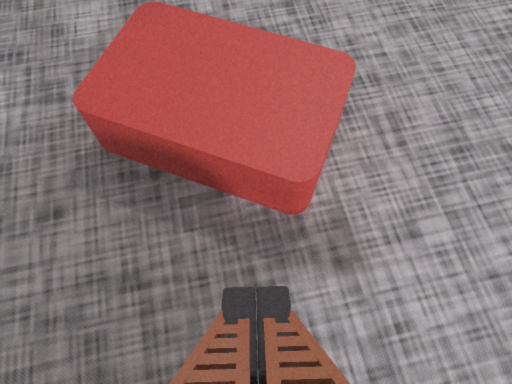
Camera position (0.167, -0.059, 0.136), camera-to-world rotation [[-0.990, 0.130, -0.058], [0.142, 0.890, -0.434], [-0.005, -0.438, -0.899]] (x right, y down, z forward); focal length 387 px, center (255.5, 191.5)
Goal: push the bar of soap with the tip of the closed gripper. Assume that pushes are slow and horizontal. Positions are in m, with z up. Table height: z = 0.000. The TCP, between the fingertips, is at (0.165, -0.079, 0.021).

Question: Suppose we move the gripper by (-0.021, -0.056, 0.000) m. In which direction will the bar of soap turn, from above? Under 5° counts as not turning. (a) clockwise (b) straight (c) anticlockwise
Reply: c

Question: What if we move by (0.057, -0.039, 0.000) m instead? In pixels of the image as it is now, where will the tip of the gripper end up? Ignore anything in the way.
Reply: (66, 208)

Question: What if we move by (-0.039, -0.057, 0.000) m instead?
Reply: (341, 127)
